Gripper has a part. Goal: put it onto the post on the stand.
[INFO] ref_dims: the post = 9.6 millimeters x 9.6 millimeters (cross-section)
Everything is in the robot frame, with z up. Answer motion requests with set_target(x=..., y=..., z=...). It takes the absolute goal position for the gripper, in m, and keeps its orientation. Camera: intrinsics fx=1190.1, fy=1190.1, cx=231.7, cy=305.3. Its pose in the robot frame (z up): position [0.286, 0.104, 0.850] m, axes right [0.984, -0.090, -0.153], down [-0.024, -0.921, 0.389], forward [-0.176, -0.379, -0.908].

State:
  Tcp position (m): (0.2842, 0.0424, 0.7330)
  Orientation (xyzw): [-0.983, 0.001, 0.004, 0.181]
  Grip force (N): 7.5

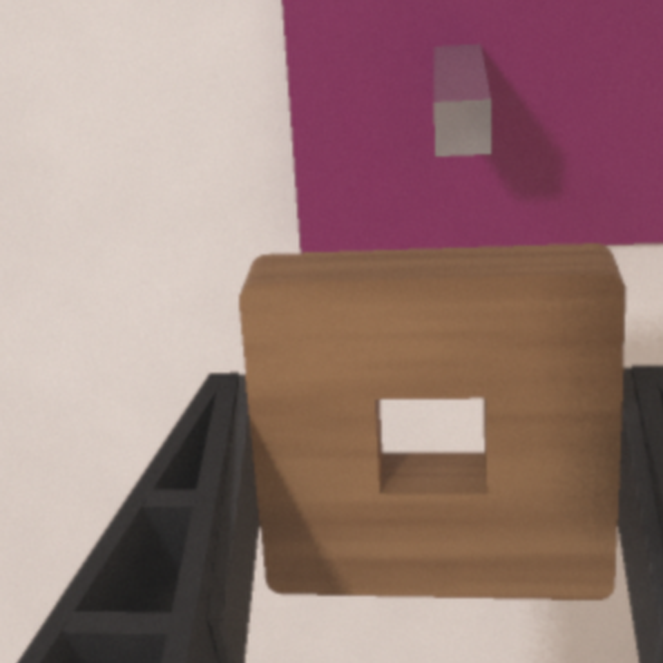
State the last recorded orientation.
[-0.983, 0.001, 0.004, 0.181]
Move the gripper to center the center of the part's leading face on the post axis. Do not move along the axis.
set_target(x=0.2897, y=0.0509, z=0.7330)
